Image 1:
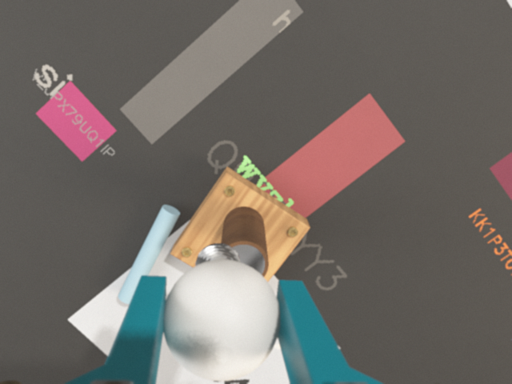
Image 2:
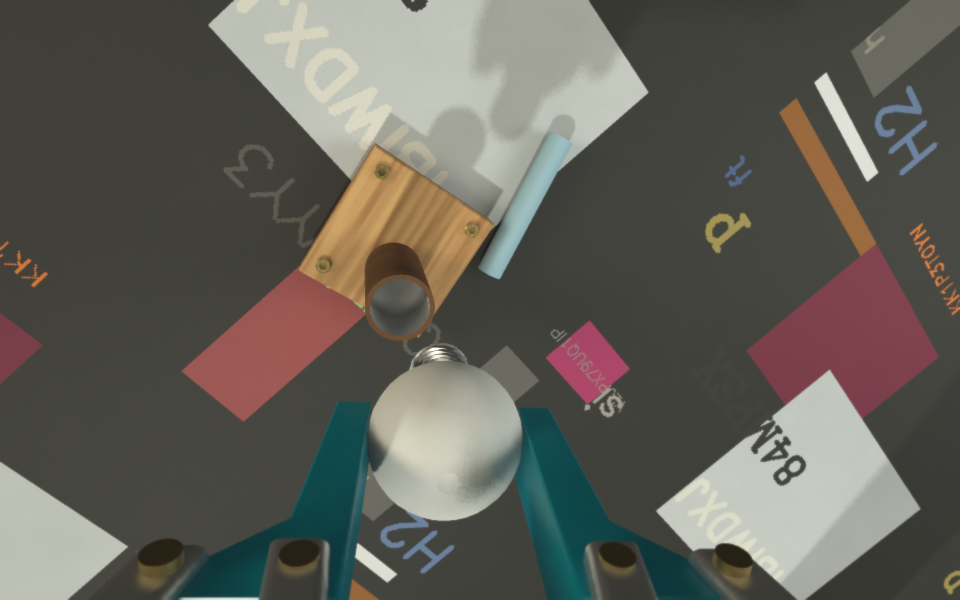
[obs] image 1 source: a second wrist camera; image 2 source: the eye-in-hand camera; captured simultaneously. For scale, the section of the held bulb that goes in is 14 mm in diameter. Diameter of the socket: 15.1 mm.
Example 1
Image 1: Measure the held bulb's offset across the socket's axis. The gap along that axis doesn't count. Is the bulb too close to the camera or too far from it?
Too close
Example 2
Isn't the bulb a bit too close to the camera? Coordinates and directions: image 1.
Yes
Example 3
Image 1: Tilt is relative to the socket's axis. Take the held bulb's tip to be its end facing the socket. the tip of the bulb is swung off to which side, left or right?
left
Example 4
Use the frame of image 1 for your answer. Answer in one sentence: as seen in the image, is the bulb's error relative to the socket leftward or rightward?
Its error is leftward.
